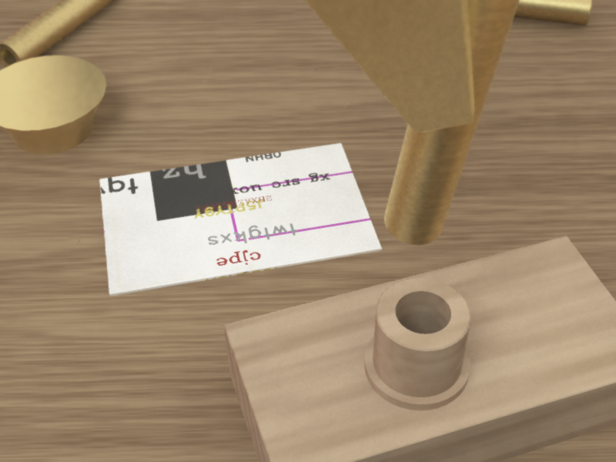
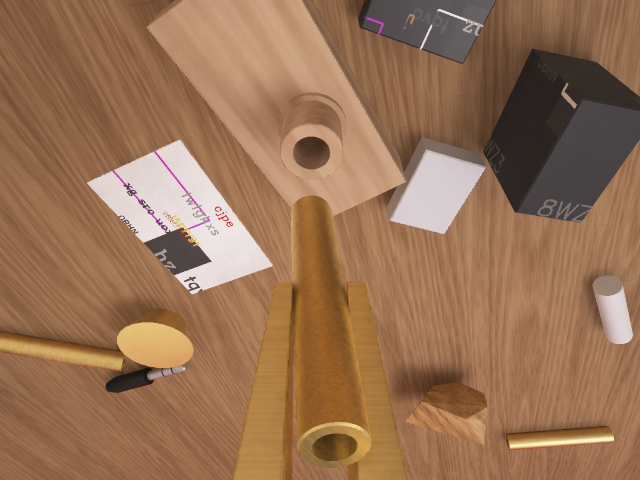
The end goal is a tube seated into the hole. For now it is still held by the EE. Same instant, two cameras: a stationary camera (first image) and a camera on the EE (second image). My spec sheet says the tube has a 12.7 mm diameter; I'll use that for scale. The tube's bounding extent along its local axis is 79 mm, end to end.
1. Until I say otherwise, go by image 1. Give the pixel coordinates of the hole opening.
[423, 312]
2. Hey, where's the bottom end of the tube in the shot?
[413, 222]
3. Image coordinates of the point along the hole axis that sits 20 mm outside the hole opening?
[430, 253]
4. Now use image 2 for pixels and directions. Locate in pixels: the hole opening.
[311, 153]
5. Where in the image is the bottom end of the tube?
[311, 213]
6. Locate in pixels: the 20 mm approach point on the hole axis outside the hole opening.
[310, 185]
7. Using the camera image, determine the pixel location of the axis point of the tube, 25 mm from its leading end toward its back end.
[315, 260]
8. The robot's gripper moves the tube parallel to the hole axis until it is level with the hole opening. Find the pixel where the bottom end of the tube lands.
[312, 164]
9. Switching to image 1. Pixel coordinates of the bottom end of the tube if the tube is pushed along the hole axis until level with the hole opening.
[404, 309]
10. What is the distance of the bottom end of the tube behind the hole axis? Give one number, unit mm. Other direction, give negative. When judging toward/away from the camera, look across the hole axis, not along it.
0.0
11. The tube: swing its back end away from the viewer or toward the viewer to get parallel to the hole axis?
away
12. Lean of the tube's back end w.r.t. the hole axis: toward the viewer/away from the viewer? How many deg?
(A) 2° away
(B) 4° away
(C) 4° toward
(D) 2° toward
C
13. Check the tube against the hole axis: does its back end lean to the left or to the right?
right
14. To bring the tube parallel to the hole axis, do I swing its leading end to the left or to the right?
right
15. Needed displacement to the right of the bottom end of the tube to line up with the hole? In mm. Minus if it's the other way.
4.4
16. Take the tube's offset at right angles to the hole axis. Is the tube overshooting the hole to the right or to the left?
left
